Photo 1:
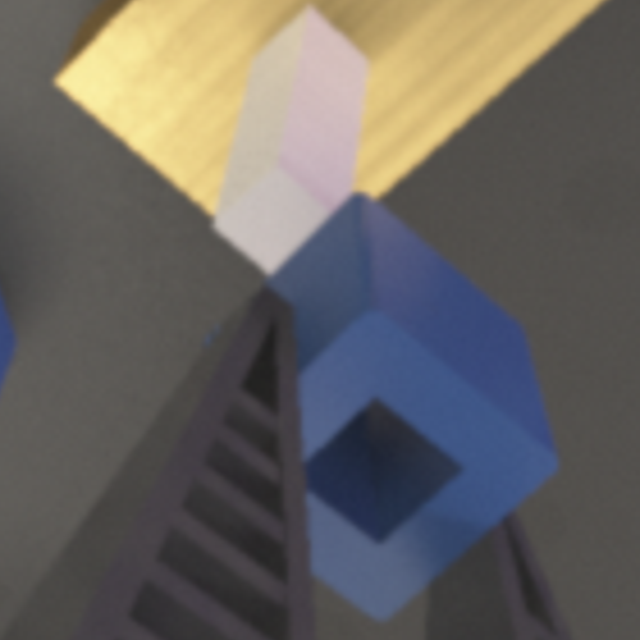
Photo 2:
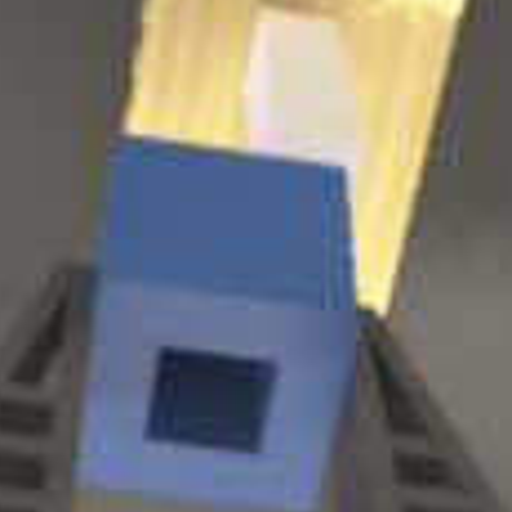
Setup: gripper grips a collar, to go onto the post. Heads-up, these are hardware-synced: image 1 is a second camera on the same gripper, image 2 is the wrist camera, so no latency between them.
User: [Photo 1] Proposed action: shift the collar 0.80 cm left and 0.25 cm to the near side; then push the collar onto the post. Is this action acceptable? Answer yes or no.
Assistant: No. Swing the collar's back end 5 degrees left and 7 degrees to the far side, pivoting on its leading end. Then make that move, and slide it straight on.
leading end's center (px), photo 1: [363, 338]
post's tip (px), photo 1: [279, 226]
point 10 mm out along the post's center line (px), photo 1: [267, 290]
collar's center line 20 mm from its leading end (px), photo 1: [377, 471]
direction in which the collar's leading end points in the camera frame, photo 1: [-0.05, -0.52, 0.86]
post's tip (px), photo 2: [309, 176]
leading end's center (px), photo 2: [214, 245]
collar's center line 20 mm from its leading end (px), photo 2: [210, 400]
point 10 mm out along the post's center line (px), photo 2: [317, 226]
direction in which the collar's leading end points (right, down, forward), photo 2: [0.02, -0.60, 0.80]
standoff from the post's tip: 1.09 cm
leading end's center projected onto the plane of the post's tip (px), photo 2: [213, 191]
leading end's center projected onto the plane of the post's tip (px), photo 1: [371, 266]
